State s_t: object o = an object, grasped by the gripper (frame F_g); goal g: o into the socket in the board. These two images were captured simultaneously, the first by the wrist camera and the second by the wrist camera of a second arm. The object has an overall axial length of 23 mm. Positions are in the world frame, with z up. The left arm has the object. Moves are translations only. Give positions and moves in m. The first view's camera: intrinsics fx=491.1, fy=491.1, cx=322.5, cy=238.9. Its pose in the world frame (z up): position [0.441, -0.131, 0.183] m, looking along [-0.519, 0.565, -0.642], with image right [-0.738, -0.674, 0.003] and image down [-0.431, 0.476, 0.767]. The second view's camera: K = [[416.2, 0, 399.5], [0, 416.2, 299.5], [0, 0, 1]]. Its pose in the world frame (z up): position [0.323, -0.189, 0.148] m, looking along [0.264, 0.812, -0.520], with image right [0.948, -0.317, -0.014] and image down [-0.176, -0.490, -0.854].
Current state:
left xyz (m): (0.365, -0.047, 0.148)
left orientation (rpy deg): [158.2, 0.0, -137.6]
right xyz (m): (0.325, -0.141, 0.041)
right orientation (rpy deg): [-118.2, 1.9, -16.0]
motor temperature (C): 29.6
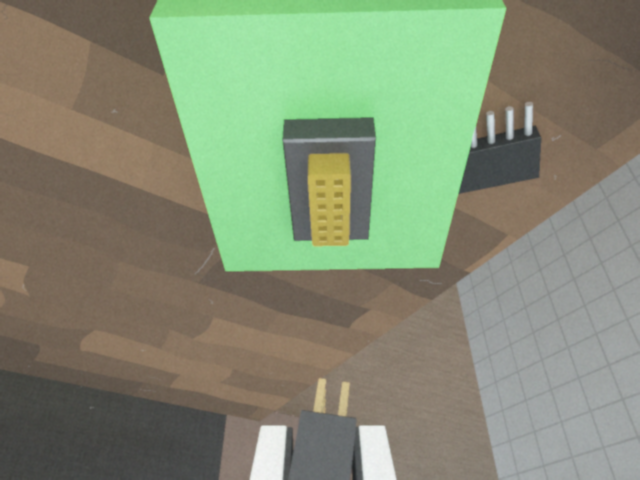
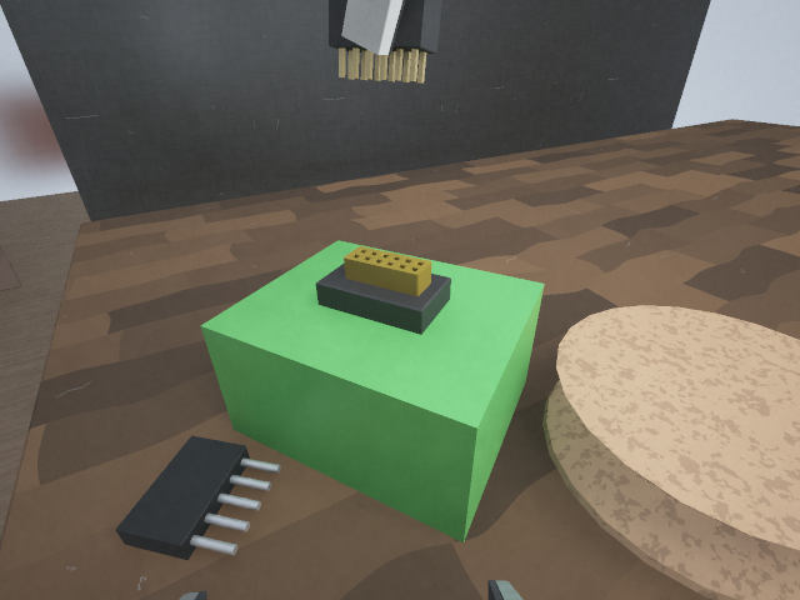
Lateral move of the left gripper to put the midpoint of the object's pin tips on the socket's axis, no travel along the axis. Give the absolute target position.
(0.365, -0.047, 0.148)
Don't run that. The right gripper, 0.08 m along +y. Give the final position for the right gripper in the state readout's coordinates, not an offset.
(0.325, -0.061, 0.041)
